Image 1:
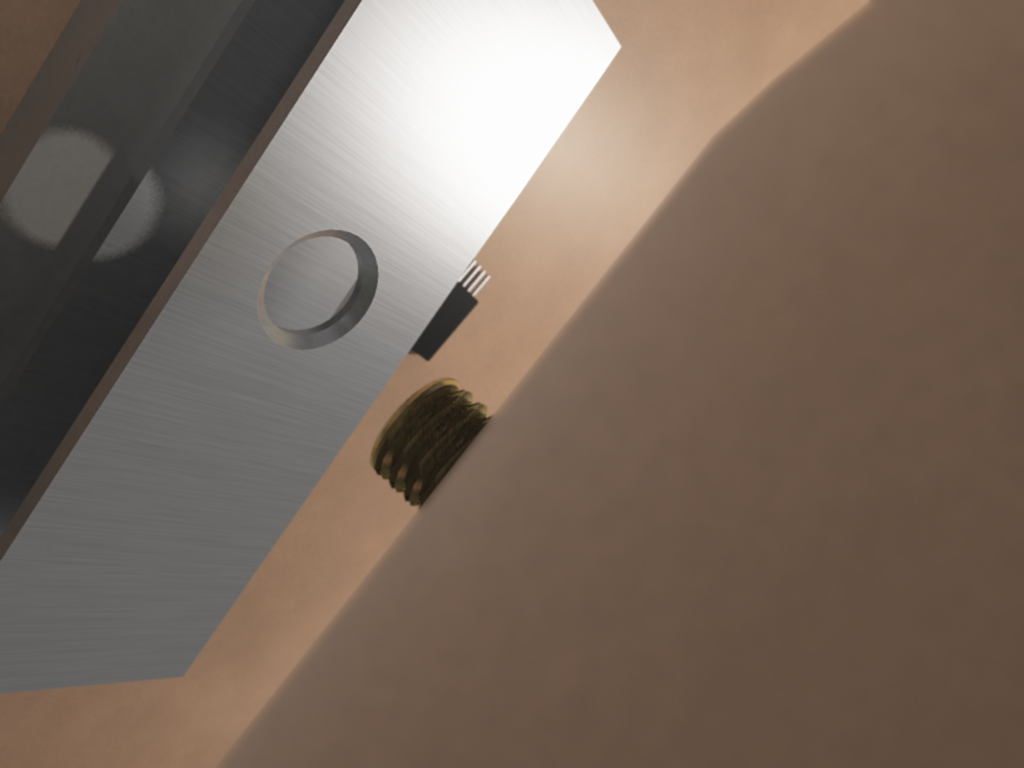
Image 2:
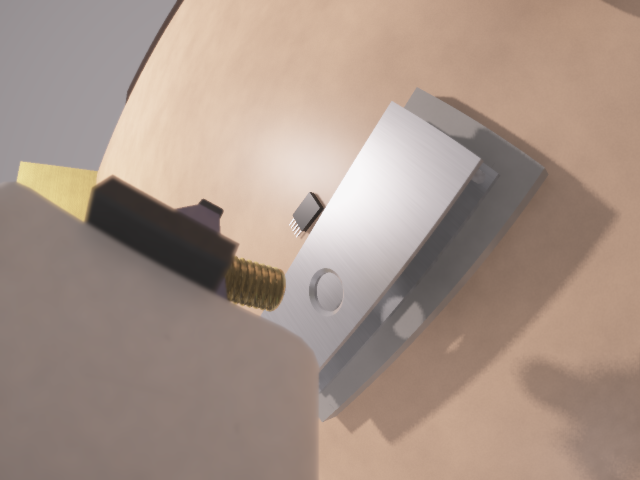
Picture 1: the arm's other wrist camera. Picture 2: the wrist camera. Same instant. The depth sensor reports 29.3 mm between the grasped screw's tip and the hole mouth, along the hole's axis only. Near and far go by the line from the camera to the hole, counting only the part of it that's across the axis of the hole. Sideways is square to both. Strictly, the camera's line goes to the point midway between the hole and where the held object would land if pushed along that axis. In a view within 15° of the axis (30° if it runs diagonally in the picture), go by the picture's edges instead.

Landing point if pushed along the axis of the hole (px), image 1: (300, 312)
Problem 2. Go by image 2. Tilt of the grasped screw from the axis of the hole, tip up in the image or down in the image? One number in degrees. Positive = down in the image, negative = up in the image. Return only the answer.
+14
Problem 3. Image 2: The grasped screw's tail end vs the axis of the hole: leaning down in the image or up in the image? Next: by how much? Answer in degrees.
14° up
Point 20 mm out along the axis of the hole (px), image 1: (395, 361)
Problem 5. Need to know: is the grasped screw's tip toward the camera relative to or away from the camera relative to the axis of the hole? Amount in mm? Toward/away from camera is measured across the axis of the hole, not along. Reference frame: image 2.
4 mm toward
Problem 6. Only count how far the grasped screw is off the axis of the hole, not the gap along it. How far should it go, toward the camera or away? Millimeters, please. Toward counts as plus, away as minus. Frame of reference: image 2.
-4 mm
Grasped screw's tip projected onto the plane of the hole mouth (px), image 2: (331, 287)
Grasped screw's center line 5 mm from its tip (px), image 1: (440, 447)
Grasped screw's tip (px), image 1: (412, 422)
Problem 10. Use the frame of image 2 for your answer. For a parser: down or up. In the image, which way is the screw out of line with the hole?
up
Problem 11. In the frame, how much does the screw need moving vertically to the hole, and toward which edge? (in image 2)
2 mm, toward the bottom edge
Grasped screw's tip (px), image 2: (275, 290)
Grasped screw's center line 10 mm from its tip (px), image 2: (249, 283)
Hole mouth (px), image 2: (325, 292)
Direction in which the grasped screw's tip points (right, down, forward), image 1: [-0.74, -0.62, 0.27]
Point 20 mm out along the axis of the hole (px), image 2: (288, 294)
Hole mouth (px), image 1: (320, 292)
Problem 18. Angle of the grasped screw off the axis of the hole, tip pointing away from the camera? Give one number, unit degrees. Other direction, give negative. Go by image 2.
-10
